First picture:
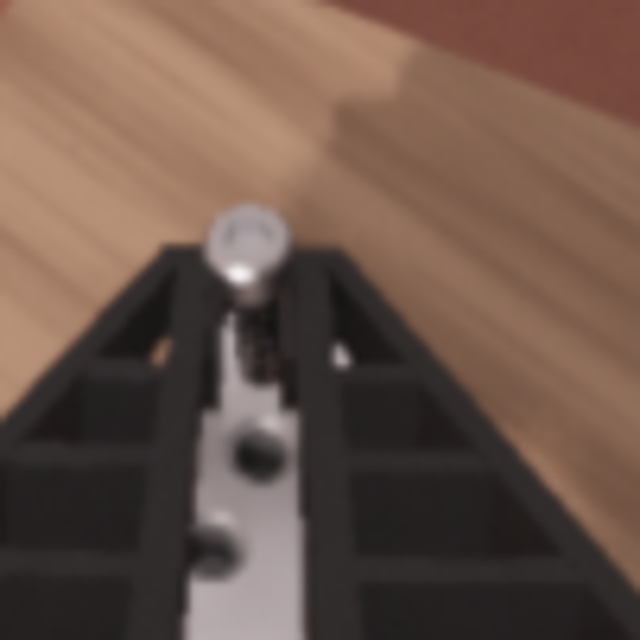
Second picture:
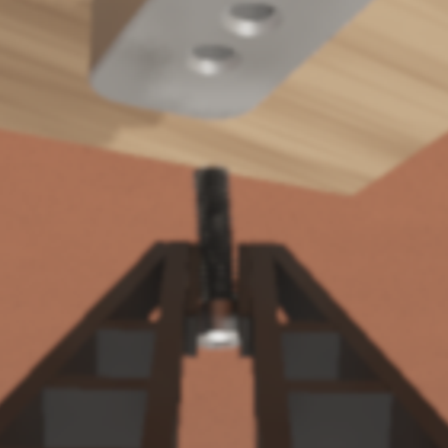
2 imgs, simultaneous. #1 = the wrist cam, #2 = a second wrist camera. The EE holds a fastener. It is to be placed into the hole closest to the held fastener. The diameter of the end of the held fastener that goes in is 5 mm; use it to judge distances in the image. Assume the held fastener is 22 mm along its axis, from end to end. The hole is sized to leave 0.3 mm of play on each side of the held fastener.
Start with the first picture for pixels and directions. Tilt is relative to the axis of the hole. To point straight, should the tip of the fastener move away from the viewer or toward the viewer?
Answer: away
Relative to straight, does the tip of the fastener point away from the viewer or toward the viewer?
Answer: toward
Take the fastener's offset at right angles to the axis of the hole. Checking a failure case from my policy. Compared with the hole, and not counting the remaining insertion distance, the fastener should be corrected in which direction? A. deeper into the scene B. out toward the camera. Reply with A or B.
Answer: B
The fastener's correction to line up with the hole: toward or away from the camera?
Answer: Toward
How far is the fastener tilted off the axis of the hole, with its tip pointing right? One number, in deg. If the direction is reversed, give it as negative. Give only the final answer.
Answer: 4
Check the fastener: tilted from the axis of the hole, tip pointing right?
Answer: yes
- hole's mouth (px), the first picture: [261, 450]
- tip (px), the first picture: [263, 368]
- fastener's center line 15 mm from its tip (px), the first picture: [253, 284]
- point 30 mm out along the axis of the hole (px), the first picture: [264, 327]
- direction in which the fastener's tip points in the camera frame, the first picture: [0.08, 0.60, 0.80]
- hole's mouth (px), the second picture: [212, 59]
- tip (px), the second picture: [210, 170]
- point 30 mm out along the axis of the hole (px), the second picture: [209, 278]
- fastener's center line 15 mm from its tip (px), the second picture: [218, 284]
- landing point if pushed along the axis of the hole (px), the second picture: [212, 69]
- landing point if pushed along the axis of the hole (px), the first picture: [261, 424]
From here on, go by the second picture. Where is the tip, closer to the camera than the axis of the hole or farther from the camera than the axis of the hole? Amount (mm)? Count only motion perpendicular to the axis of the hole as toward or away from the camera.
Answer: 2.9 mm farther
